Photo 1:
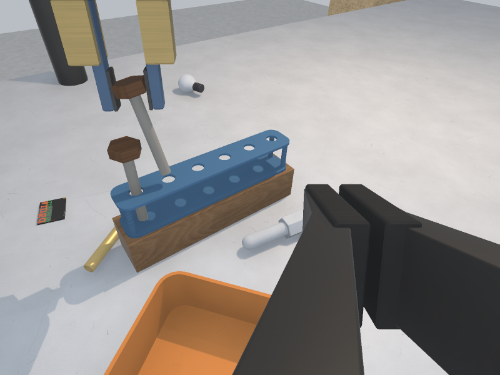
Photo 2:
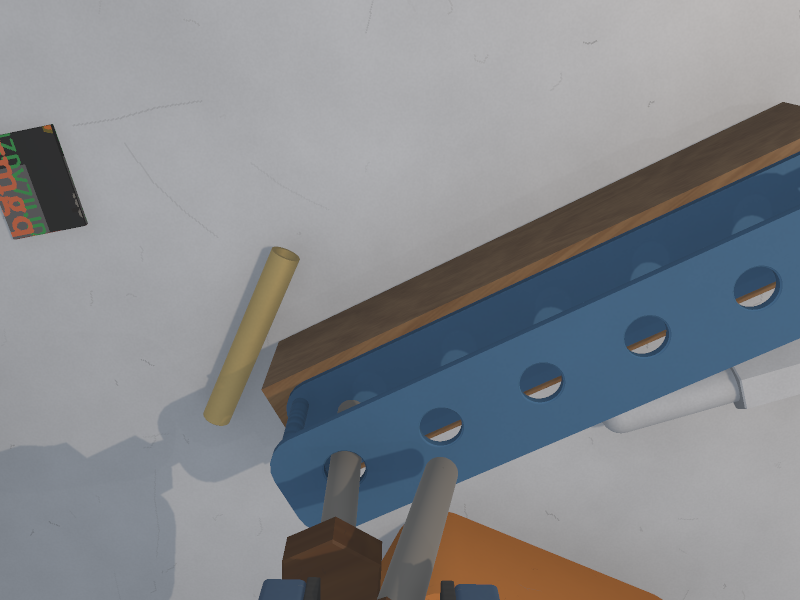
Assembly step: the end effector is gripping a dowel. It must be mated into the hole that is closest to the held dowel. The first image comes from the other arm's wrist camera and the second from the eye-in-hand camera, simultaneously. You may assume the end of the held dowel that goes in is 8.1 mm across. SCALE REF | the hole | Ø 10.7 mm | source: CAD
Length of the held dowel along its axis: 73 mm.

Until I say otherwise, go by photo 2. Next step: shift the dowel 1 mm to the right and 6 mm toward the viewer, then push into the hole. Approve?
Not yet. Swing the dowel's rear end 11 degrees to the right and 8 degrees away from the viewer, pivoting on its tip. Then make that move, and slide it straight in.
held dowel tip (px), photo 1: [165, 172]
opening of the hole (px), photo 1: [168, 178]
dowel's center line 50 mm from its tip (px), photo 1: [141, 113]
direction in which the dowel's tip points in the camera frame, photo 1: [0.19, 0.79, 0.58]
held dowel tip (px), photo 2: [441, 472]
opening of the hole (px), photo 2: [441, 427]
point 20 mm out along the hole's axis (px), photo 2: [445, 472]
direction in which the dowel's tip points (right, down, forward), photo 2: [0.20, -0.24, 0.95]
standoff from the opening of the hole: 11 mm
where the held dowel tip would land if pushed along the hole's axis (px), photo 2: [439, 448]
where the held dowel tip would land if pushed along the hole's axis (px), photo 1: [167, 182]
